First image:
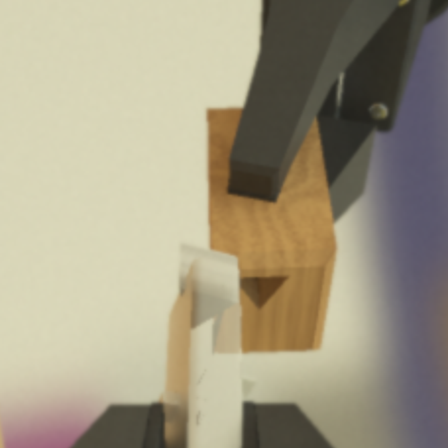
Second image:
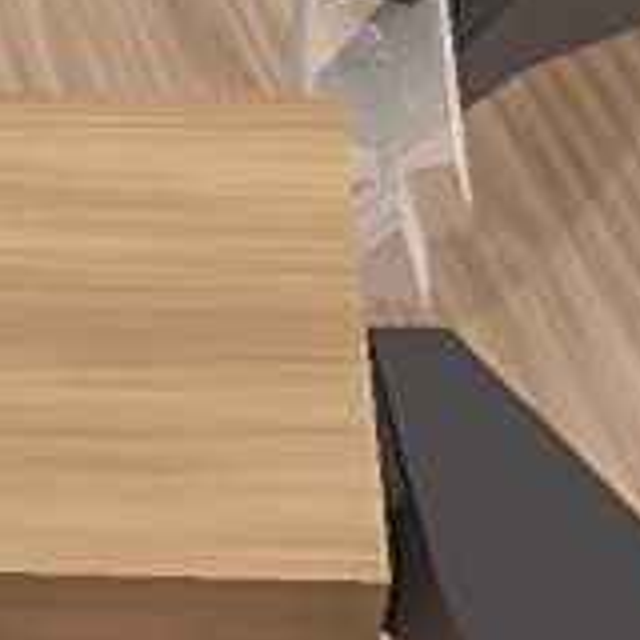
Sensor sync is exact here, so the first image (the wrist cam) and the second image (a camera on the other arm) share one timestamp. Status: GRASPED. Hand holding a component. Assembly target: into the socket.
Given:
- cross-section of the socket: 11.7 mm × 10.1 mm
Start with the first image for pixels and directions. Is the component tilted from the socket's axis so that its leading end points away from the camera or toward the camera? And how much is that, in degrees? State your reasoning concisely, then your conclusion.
Leading end at x=203, y=261
30 mm back along its center line: x=201, y=385
If it were straight, that would be at x=207, y=390
The difference has a component of 5.2 px toward the camera
At about 3.56 px/mm, that's 5.2 / 3.56 = 1.5 mm
Its rear end leans asin(1.5 / 30) = 3° that way, so its leading end points away from the camera
Answer: Away, 3°
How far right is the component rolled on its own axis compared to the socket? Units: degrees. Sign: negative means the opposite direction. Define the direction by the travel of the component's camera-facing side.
20
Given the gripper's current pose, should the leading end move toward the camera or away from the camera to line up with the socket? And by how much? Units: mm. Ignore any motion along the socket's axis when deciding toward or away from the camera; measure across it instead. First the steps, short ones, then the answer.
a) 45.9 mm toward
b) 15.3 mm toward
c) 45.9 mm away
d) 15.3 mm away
The first image: leading end at x=203, y=261, socket at x=260, y=288
The second image: leading end at x=382, y=274, socket at x=230, y=220
Let g be the gap along the axis, d the offset away from the first image's camera, and s the offset to the right in the first image
s ≈ -10.8 mm
In the first image it looks -6.1 mm out along the axis: 0.73 g + 0.68 d + 0.03 s = -6.1
In the second image it looks 14.0 mm across the axis (right is positive): -0.99 d + 0.11 s = 14.0
Solving: g = 6.4 mm, d = -15.3 mm
Answer: d
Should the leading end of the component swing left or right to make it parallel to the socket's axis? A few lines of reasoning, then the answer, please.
Leading end at x=203, y=261
30 mm back along its center line: x=201, y=385
If it were straight, that would be at x=207, y=390
The difference has a component of 5.8 px left
At about 6.02 px/mm, that's 5.8 / 6.02 = 1.0 mm
Its rear end leans asin(1.0 / 30) = 2° that way, so its leading end points right
Answer: Left
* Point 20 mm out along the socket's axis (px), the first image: x=267, y=365
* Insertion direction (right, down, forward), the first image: [-0.01, -0.84, 0.55]
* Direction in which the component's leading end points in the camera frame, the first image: [0.03, -0.81, 0.58]
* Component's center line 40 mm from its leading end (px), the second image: x=370, y=38
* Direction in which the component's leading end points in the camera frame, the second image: [-0.08, 0.69, -0.72]
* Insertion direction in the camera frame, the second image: [-0.04, 0.72, -0.70]
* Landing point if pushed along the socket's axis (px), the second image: x=387, y=321
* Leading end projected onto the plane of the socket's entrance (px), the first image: x=202, y=237
